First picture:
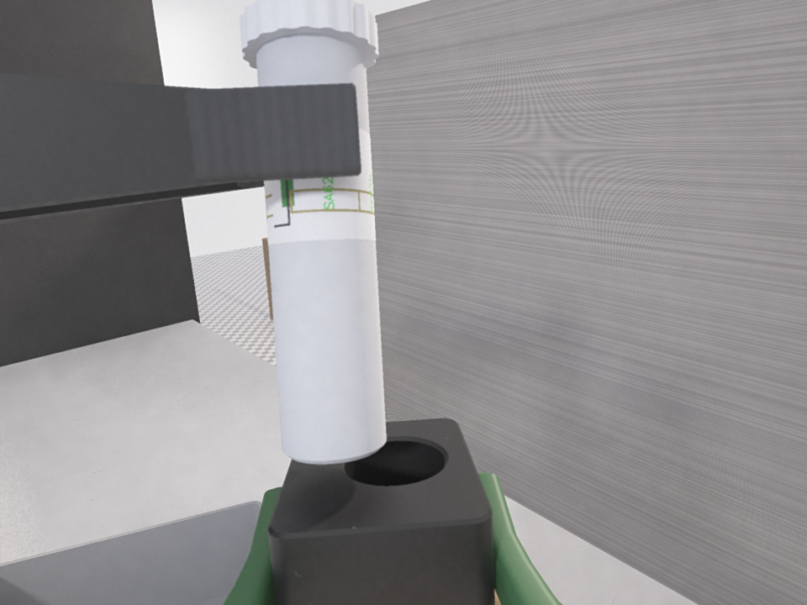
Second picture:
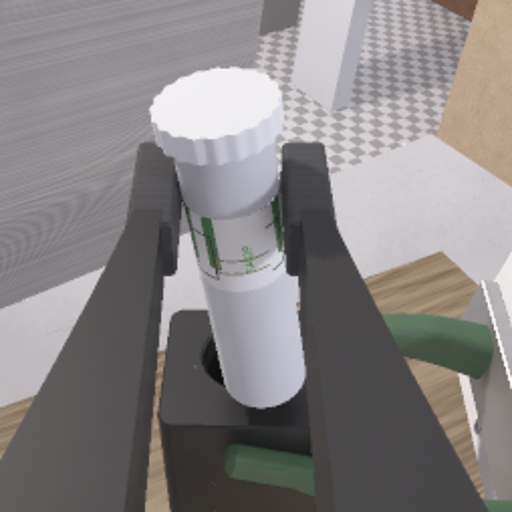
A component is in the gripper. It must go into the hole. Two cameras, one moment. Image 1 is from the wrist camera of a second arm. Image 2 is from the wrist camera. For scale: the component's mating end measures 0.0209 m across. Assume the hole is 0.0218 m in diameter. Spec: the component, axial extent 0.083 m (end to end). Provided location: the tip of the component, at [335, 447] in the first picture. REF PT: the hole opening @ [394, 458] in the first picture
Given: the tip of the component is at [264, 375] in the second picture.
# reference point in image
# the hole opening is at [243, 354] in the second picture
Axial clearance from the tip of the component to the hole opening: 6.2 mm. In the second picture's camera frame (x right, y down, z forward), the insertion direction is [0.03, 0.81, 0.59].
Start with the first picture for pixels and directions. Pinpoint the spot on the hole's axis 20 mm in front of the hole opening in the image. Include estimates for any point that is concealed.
[388, 369]
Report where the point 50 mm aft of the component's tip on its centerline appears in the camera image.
[320, 198]
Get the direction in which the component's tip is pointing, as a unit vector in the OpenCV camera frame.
[0.05, 1.00, 0.05]
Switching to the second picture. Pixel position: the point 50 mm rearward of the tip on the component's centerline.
[238, 228]
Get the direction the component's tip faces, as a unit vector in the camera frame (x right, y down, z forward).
[0.14, 0.81, 0.57]
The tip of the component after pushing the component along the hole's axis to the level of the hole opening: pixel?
[264, 391]
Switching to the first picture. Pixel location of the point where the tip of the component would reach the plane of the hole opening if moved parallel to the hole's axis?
[337, 476]
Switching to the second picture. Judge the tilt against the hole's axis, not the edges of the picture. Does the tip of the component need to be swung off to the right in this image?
No.
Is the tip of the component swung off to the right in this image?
Yes.
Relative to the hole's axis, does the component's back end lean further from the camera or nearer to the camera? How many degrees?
further, 1°
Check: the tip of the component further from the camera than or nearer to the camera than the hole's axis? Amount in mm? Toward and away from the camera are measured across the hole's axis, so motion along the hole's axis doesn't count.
nearer, 12.1 mm
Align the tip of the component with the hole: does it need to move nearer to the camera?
no
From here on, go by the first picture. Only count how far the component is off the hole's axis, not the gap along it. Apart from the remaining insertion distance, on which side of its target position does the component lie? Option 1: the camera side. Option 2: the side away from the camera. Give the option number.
1
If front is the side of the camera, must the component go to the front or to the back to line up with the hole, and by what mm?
To the back, 5.3 mm.
